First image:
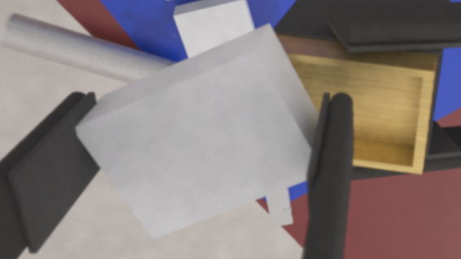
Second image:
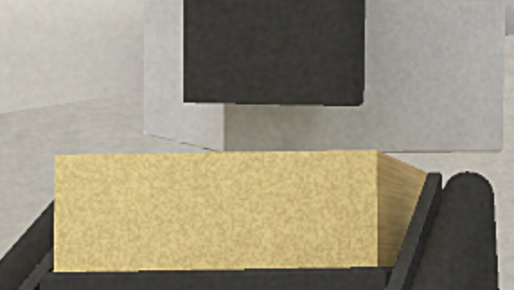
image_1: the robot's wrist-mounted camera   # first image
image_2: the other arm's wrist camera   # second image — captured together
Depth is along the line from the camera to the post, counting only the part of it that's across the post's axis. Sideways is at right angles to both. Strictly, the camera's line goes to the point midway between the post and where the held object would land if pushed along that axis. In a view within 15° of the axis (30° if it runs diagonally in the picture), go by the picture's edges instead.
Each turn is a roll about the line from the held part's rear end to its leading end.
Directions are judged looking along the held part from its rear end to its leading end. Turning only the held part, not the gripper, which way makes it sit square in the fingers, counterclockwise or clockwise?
clockwise

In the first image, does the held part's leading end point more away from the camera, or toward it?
away

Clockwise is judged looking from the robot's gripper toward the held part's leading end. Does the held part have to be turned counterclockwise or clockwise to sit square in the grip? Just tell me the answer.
clockwise

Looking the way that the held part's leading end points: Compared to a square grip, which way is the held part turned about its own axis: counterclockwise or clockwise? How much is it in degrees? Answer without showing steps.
24 deg counterclockwise
